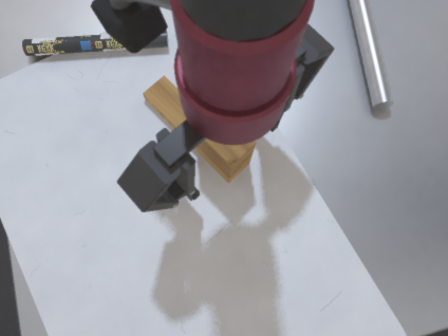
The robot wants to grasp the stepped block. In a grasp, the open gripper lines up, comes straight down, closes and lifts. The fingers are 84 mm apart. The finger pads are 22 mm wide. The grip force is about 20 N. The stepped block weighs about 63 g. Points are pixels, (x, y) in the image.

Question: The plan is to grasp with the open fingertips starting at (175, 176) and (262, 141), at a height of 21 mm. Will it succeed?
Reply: Yes
